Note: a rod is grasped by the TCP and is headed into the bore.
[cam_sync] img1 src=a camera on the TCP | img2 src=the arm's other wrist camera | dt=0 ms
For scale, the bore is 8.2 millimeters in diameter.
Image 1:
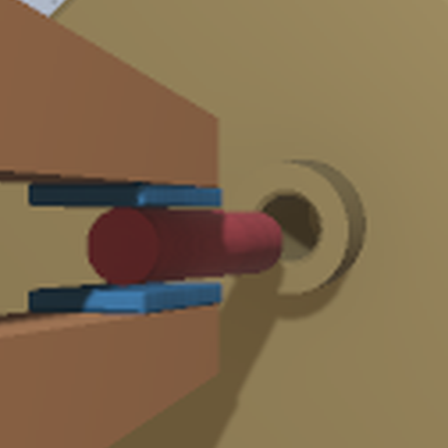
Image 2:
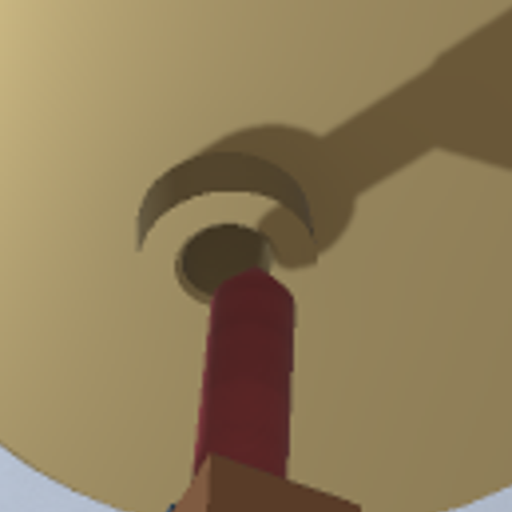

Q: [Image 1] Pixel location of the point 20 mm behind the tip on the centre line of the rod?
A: [209, 243]
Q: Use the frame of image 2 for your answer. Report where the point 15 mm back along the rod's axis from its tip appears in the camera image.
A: [246, 389]
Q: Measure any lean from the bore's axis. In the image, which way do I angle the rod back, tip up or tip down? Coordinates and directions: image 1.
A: Tip up
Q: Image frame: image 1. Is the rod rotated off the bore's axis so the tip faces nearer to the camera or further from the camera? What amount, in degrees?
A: further, 6°
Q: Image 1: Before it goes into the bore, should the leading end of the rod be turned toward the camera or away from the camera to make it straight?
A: toward
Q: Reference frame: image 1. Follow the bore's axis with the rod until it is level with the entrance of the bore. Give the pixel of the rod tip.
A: [272, 240]
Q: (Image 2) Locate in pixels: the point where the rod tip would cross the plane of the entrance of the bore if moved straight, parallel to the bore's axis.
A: [254, 260]
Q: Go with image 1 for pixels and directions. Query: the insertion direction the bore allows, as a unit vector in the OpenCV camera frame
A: [0.40, -0.10, 0.91]
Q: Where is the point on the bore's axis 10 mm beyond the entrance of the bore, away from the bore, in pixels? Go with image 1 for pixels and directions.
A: [254, 236]
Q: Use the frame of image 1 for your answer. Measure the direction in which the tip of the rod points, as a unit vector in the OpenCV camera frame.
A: [0.31, 0.00, 0.95]
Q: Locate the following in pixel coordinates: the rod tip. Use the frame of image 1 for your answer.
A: [265, 242]
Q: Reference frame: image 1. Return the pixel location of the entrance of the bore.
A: [286, 228]
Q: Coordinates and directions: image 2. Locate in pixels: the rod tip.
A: [255, 274]
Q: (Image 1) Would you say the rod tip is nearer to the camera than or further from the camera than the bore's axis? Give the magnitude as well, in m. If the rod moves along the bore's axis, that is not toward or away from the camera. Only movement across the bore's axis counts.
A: further, 0.0022 m
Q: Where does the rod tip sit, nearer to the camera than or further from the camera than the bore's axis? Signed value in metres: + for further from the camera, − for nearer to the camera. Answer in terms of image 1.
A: 0.0022
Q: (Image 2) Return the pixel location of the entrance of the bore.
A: [228, 266]
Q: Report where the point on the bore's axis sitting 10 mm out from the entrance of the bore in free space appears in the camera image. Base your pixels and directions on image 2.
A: [234, 334]
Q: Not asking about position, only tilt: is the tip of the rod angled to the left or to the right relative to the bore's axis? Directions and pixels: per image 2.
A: right
